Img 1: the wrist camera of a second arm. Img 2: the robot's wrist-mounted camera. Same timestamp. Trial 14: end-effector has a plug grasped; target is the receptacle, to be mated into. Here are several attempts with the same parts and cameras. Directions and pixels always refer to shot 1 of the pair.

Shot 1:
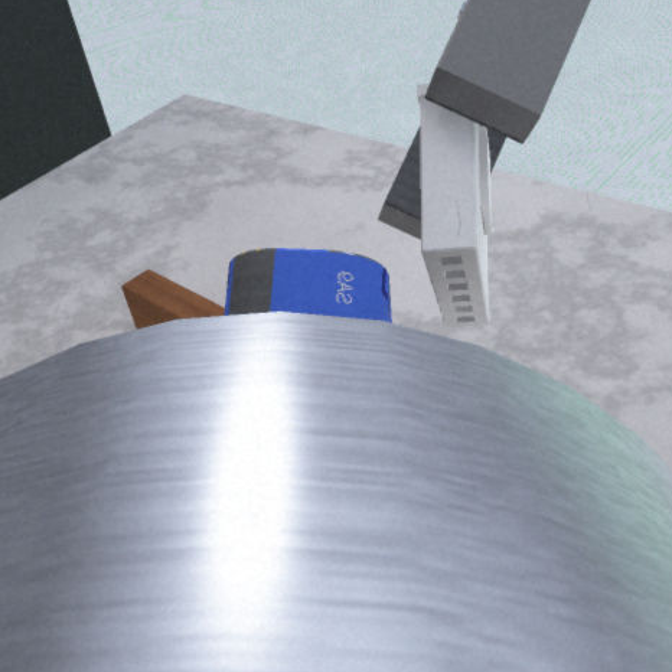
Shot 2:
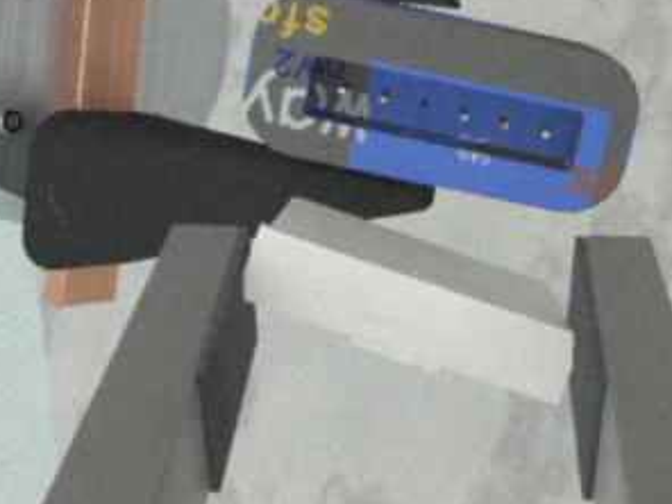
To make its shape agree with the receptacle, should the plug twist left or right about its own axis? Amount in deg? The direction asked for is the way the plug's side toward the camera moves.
8° right
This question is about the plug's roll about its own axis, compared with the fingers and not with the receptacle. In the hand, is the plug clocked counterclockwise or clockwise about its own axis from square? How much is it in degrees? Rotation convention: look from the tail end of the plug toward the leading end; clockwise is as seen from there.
18° clockwise

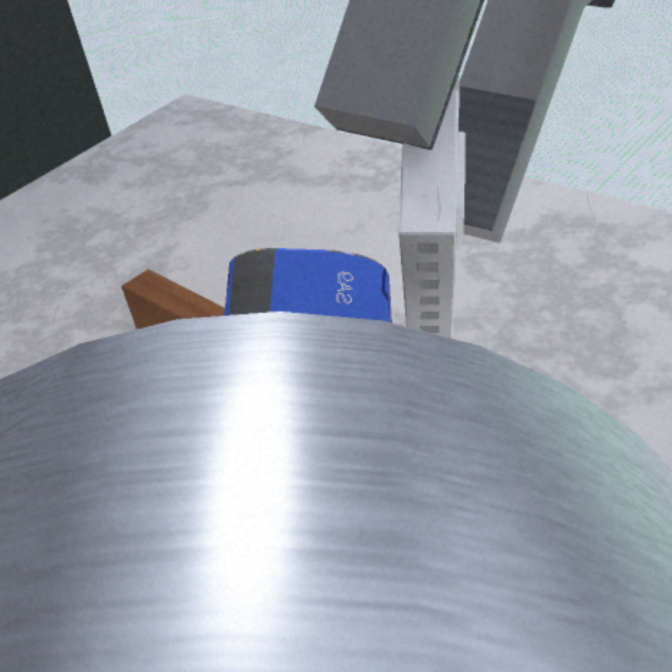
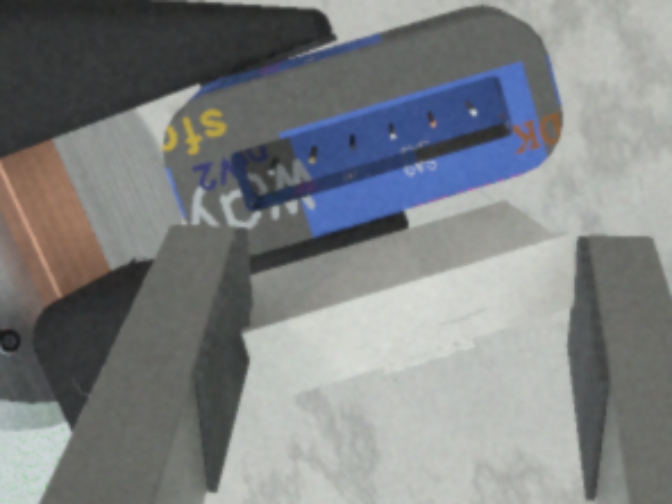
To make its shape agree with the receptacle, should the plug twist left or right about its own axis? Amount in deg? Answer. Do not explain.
2° right
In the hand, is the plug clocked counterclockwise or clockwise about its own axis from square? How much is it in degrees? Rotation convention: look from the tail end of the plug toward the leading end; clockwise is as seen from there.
16° counterclockwise
